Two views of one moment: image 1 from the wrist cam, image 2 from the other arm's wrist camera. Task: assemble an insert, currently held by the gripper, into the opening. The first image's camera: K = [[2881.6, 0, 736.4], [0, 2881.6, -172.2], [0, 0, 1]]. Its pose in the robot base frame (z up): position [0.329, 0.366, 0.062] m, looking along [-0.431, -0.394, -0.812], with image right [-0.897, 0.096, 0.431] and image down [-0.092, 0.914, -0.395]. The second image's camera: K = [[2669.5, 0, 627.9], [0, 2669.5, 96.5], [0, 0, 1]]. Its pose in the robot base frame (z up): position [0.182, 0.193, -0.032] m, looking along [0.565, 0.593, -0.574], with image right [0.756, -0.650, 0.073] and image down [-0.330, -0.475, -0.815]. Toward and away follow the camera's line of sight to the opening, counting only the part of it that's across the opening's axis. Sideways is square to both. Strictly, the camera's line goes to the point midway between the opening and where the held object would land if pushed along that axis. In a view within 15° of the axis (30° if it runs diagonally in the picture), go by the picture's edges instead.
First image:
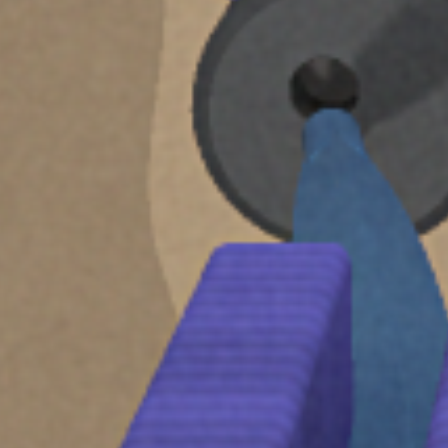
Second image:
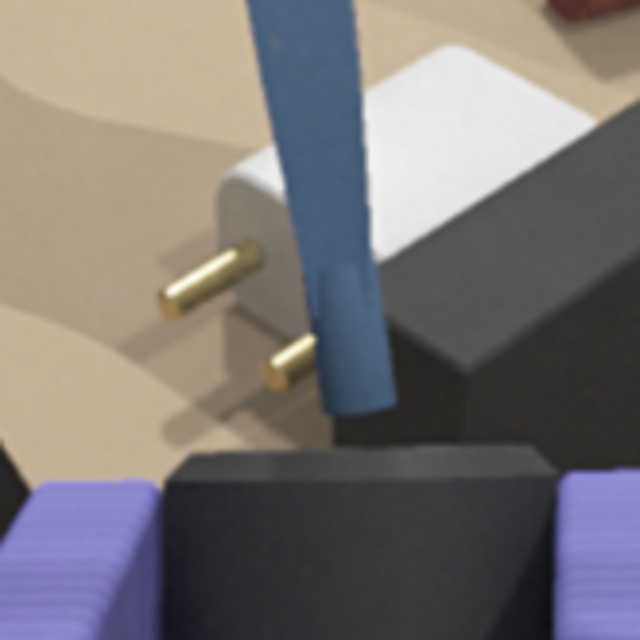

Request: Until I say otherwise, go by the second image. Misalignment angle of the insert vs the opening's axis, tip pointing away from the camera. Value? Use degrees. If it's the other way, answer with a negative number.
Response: +6.5

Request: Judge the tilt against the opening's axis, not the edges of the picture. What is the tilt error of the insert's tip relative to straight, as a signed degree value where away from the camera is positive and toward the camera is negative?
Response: +6.5°

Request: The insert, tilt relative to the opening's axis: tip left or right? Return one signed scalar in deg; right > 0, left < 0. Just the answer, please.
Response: +7.9

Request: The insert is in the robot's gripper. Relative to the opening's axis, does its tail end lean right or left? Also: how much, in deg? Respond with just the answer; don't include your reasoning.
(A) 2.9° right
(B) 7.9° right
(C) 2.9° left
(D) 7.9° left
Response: D

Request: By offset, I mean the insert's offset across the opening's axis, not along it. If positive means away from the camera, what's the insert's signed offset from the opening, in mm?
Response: +1.9 mm

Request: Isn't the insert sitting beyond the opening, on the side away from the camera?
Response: Yes
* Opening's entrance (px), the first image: (324, 91)
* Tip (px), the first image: (330, 136)
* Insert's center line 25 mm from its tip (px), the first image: (354, 235)
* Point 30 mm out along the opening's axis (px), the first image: (274, 207)
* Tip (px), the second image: (359, 409)
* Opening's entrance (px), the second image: (399, 448)
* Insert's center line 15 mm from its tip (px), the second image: (326, 174)
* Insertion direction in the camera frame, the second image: [0.02, 0.99, -0.12]
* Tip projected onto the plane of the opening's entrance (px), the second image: (359, 449)
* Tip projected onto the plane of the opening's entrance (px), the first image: (334, 127)
